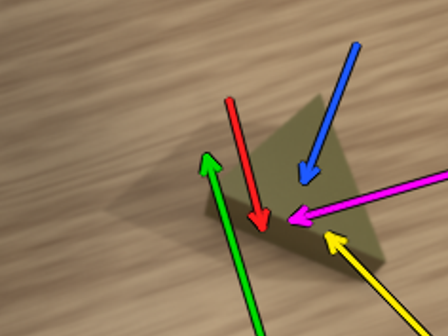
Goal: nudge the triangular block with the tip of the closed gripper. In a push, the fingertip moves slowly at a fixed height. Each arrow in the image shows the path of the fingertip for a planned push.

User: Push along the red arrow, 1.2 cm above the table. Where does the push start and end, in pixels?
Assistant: From [229, 100] to [262, 227]

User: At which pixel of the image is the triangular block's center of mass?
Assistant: [297, 193]

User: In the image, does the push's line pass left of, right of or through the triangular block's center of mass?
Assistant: Left of it

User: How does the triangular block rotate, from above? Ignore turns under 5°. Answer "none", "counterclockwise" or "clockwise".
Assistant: counterclockwise
